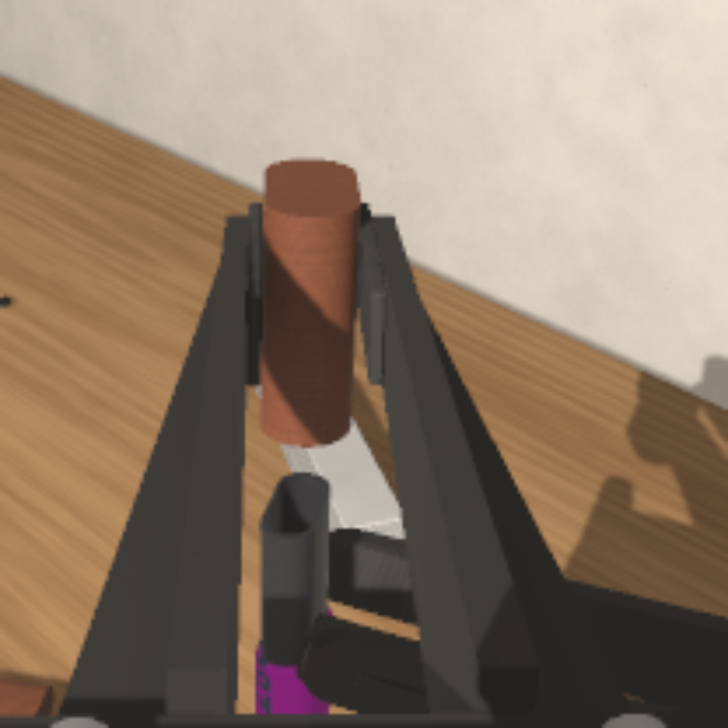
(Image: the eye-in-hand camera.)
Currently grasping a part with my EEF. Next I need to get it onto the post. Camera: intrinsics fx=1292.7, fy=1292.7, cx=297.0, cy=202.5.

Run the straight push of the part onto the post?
Not yet. Roll the part 15 degrees clockwise, as seen from its back end. Move the part 1 mm left and 6 mm to the far side. Then push it straight on.
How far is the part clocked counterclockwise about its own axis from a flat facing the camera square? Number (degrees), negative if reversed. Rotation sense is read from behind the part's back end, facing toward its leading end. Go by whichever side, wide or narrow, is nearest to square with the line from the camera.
+2
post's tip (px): (295, 504)
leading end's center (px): (304, 406)
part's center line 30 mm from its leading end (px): (310, 210)
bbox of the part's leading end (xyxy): [260, 369, 351, 448]
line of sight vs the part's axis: 60 degrees
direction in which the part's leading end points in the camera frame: [-0.02, 0.93, 0.36]
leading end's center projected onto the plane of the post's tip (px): (303, 526)
